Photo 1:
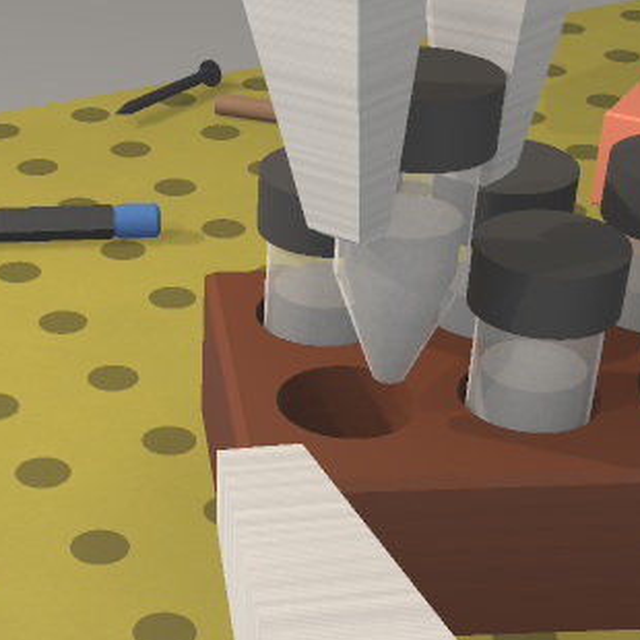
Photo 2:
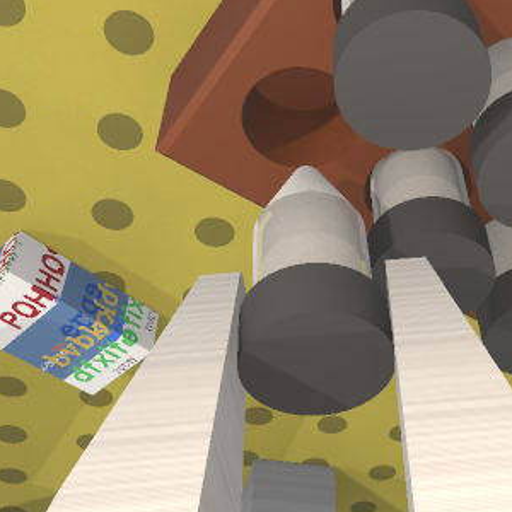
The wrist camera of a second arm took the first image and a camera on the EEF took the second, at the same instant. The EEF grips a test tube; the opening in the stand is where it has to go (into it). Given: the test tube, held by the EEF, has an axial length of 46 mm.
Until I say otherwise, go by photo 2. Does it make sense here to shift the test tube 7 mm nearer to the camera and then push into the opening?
Yes. It's already straight, so go ahead.
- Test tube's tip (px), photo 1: (388,376)
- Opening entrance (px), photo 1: (347,401)
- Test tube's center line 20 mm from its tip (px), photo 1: (401,252)
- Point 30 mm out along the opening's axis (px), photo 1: (361,223)
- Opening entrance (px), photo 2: (301,120)
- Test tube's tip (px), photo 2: (306,176)
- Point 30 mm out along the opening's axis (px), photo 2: (301,226)
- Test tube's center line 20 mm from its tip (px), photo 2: (310,247)
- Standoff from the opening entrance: 7 mm
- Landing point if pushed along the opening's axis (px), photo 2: (306,152)
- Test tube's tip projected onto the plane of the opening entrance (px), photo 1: (384,418)
